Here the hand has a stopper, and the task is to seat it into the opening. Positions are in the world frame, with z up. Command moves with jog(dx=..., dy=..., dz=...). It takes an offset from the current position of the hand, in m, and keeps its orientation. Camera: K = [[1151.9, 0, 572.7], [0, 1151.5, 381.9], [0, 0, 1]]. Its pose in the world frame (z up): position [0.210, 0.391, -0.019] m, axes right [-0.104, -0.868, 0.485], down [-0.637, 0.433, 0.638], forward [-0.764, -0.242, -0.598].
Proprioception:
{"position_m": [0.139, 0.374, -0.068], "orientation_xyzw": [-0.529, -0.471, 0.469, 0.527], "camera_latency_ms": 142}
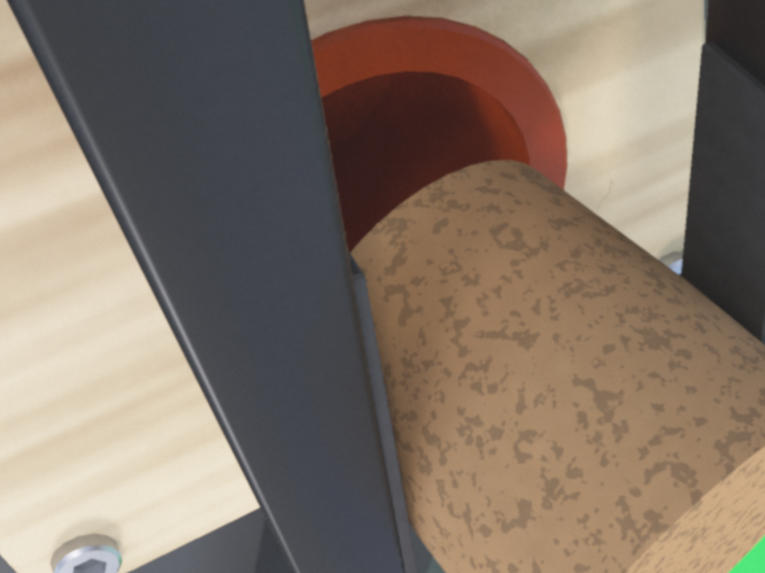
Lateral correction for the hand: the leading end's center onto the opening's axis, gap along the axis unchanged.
jog(dx=-0.001, dy=0.000, dz=0.000)
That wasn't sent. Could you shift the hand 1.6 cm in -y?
jog(dx=0.000, dy=-0.016, dz=0.000)
